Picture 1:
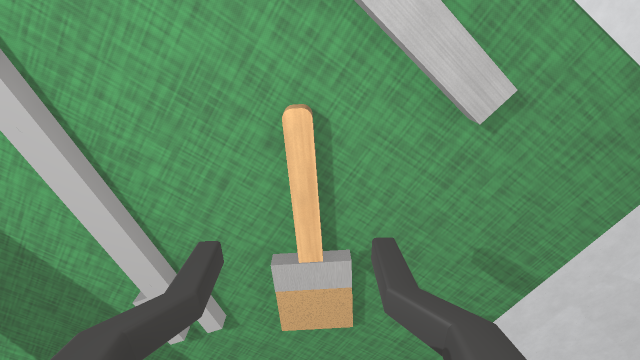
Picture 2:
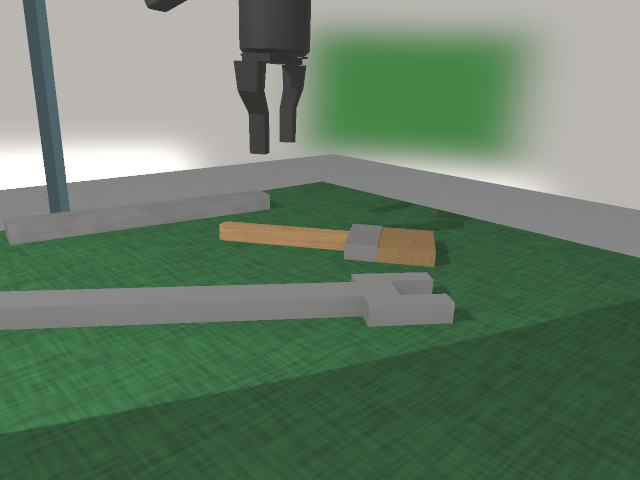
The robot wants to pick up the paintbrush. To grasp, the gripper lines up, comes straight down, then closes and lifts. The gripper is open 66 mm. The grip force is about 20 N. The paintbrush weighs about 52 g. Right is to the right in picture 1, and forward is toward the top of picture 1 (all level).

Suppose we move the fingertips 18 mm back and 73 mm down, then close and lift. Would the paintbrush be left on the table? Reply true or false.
false

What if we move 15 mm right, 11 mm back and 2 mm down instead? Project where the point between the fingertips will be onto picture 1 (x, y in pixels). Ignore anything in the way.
(330, 268)
